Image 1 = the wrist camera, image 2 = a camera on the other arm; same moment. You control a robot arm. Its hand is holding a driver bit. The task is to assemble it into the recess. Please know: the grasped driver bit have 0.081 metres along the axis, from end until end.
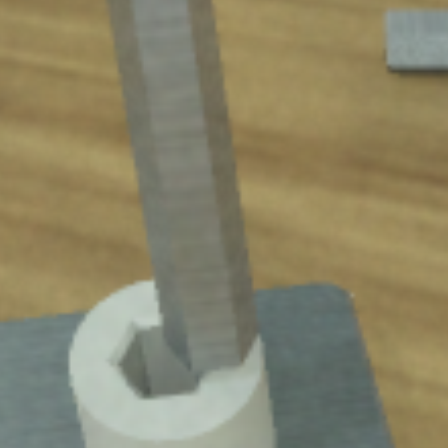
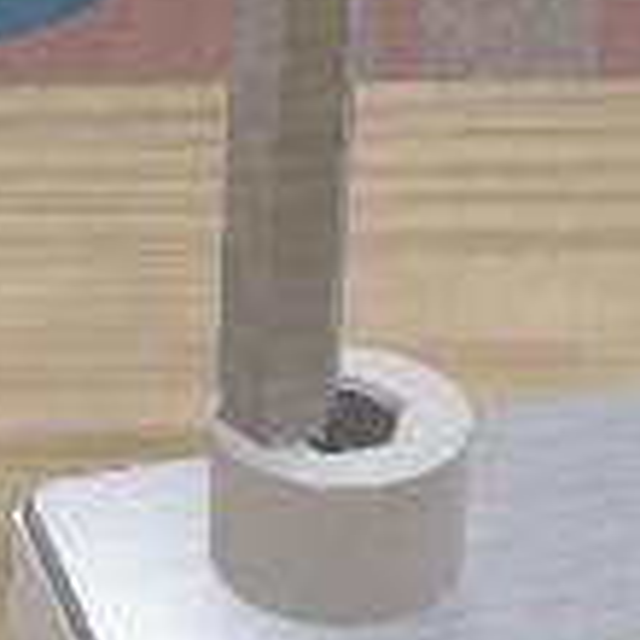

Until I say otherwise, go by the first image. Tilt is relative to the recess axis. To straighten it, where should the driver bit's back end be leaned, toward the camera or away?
It should be leaned toward the camera.

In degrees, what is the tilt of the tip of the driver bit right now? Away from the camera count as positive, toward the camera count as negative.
-5.3°

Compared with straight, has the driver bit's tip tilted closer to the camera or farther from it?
Closer to the camera.

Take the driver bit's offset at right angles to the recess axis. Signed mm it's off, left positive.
-4.9 mm

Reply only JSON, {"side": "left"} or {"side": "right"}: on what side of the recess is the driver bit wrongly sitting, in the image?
{"side": "right"}
